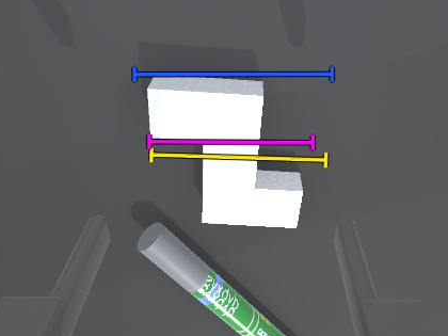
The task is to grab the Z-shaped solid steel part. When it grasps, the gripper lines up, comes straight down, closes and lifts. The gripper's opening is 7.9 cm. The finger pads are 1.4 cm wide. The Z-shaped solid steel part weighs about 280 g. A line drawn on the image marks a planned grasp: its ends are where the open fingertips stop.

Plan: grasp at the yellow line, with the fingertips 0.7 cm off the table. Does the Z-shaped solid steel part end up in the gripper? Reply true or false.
true
